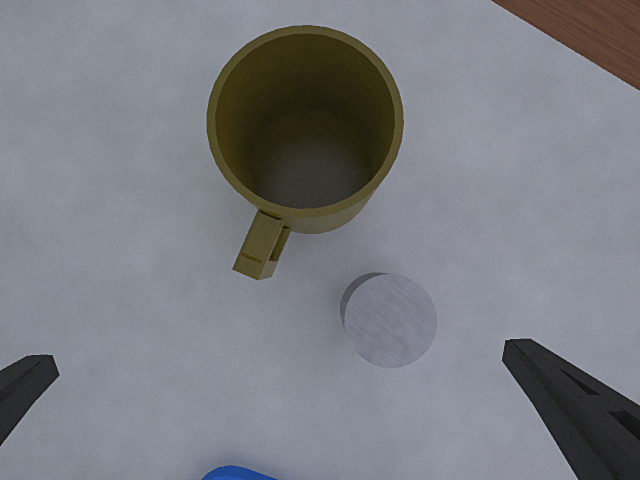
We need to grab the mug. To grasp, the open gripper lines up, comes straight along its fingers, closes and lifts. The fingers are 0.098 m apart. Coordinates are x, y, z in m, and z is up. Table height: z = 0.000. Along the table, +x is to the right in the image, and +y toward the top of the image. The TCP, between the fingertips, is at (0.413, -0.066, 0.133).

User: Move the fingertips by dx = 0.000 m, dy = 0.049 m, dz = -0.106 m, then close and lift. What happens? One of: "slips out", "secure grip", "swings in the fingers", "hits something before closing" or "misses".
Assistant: secure grip

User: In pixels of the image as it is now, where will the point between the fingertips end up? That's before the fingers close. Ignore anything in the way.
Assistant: (304, 209)

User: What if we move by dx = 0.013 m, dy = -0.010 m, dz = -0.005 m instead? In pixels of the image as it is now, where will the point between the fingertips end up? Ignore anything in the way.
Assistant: (337, 396)

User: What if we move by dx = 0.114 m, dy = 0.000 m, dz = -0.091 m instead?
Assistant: (546, 308)

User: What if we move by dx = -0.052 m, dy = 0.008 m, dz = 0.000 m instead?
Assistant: (45, 322)

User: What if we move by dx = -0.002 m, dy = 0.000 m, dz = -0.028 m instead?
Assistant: (282, 333)

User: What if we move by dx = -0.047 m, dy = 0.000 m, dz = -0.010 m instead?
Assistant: (94, 347)

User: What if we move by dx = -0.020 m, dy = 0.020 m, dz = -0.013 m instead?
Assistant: (208, 265)
